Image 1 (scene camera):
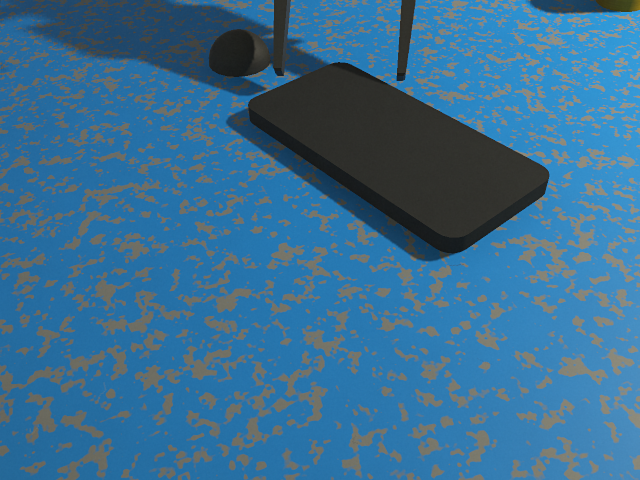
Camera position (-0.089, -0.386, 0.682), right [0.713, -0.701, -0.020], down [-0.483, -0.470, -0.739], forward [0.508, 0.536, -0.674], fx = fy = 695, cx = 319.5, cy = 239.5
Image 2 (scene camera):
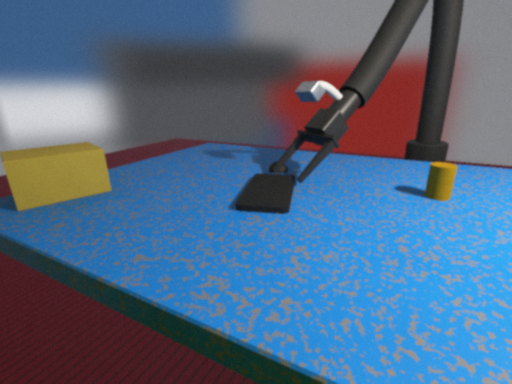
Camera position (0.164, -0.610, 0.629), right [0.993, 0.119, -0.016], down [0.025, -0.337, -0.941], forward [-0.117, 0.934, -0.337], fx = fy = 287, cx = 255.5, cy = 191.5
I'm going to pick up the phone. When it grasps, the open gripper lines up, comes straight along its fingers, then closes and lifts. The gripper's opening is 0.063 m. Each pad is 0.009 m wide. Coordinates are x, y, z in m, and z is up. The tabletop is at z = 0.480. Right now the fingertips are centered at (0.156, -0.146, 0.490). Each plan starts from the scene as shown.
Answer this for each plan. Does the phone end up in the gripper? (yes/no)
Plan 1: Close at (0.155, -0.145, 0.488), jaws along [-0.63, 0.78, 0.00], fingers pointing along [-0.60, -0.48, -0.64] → no
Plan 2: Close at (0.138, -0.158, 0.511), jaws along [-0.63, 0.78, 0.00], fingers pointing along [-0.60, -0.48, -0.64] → no
